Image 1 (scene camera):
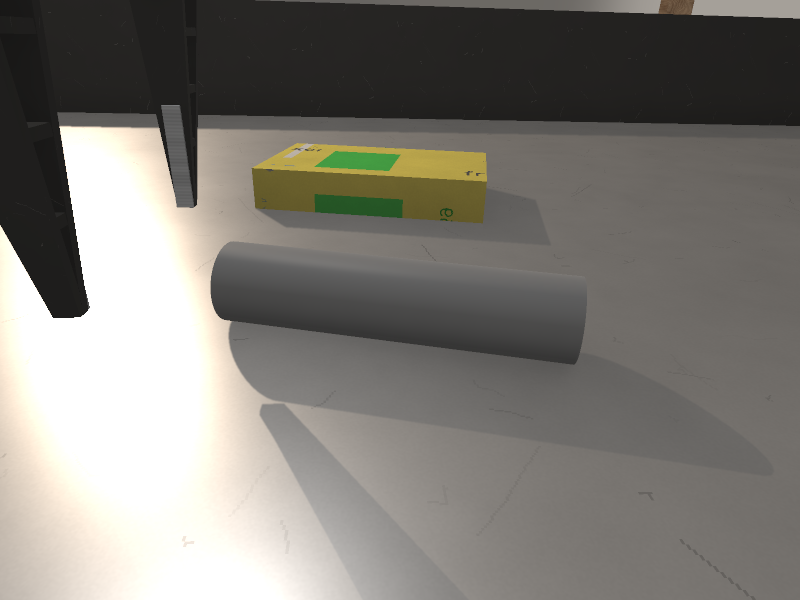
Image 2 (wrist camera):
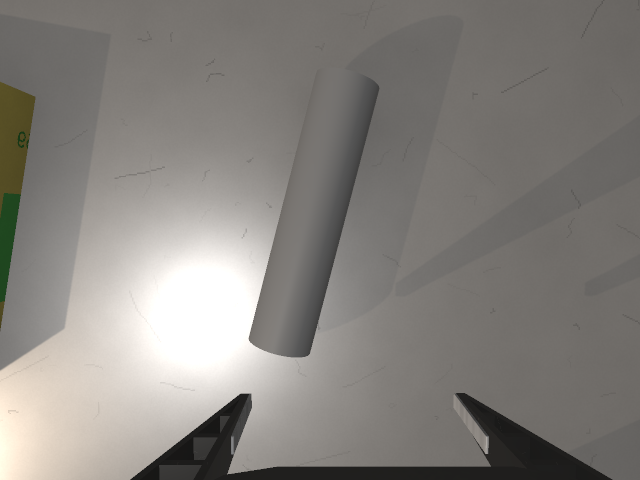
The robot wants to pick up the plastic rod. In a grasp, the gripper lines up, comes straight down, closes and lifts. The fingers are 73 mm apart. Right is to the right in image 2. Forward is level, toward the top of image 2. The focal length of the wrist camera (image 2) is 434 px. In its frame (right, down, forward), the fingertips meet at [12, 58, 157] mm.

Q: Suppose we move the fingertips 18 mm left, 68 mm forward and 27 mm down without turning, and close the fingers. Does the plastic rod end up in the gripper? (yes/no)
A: yes

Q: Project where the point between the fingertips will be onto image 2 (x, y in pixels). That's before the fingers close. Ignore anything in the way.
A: [305, 214]

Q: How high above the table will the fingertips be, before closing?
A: 9 mm

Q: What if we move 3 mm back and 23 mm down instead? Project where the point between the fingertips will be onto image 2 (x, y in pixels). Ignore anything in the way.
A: [348, 385]

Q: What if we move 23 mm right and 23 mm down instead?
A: [405, 377]
